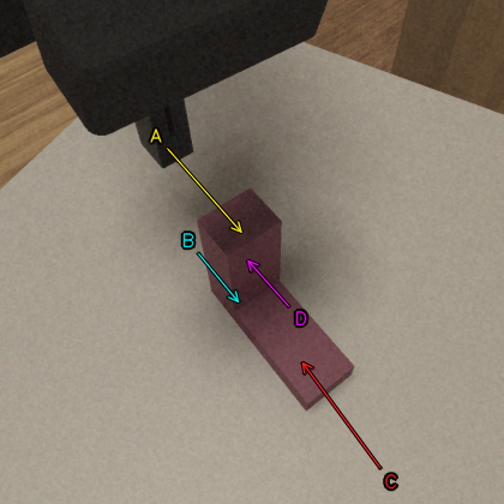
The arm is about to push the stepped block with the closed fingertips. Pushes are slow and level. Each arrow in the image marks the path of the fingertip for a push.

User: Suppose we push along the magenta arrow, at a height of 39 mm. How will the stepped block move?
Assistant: It slides along with almost no turn.
